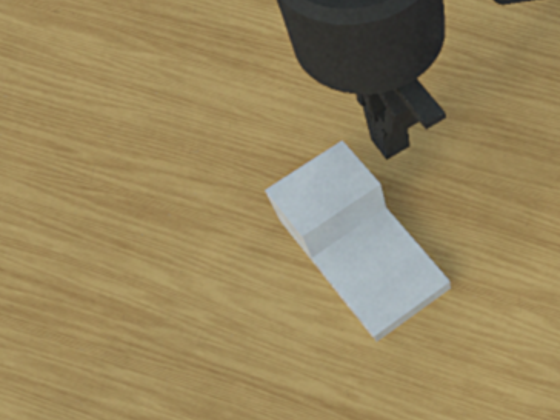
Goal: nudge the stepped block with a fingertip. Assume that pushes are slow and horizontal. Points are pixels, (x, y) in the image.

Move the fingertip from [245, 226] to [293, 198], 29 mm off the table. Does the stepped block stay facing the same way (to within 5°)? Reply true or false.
false
